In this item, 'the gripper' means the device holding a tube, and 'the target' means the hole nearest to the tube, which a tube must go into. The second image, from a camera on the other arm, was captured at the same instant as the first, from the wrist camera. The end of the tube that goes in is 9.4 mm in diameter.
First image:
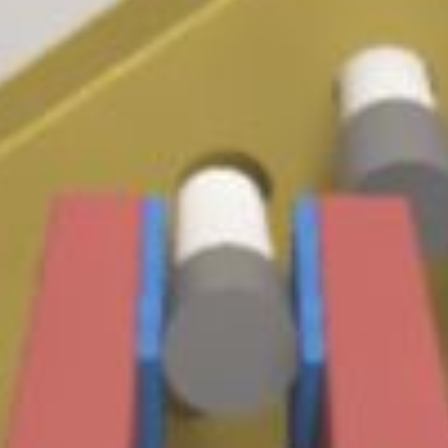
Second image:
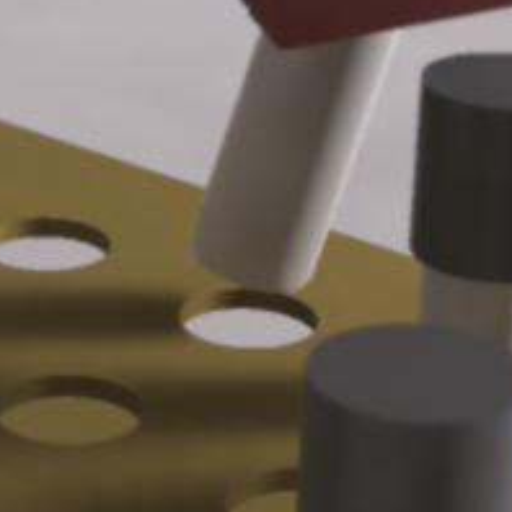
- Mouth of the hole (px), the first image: [225, 191]
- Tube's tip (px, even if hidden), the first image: [219, 210]
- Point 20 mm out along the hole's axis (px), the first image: [225, 296]
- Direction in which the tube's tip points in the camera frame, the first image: [0.05, -0.30, 0.95]
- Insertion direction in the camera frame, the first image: [0.07, -0.55, 0.84]
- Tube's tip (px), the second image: [246, 267]
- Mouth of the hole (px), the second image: [248, 317]
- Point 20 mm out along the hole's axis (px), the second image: [260, 63]
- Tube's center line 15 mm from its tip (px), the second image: [311, 82]
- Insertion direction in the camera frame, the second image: [-0.03, 0.92, 0.39]
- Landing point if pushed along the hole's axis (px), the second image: [244, 314]
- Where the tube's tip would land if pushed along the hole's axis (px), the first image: [219, 191]
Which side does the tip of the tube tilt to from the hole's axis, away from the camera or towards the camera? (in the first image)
Away
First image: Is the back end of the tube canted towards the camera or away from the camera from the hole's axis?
Towards
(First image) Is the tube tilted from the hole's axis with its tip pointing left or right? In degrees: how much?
Left, 1.5°
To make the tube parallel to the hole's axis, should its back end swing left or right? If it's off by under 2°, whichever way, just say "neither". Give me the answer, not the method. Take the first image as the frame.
neither
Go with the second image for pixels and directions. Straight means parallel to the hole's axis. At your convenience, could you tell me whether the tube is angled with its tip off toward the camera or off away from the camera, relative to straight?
Toward
